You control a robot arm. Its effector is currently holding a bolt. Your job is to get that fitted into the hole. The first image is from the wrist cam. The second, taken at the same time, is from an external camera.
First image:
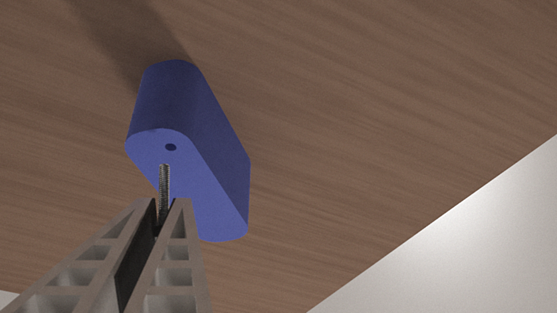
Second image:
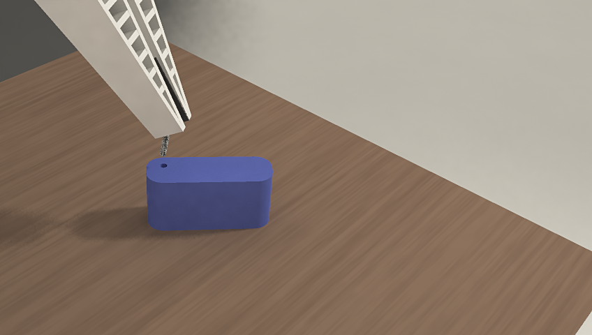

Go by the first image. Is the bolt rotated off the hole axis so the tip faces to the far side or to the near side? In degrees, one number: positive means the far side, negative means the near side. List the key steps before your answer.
If it were straight, the bolt would be seen about 52° from end-on
It's seen about 59° from end-on
Its rear end leans 59 - 52 = 7° to the far side, so its tip points to the near side
Answer: -7
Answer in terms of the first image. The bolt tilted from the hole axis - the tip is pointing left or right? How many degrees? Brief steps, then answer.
Tip at [164, 165]
10 mm back along its center line: [163, 197]
If it were straight, that would be at [159, 194]
The difference has a component of 5.2 px right
At about 3.8 px/mm, that's 5.2 / 3.8 = 1.4 mm
Its rear end leans asin(1.4 / 10) = 8° that way, so its tip points left
Answer: left, 8 degrees
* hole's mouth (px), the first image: [170, 147]
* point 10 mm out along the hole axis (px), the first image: [165, 174]
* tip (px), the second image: [162, 154]
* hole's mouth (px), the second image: [163, 165]
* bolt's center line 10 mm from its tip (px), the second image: [166, 137]
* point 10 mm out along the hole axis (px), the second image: [163, 148]
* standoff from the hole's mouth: 7.0 mm
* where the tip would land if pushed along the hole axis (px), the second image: [162, 166]
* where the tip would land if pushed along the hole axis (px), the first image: [167, 146]
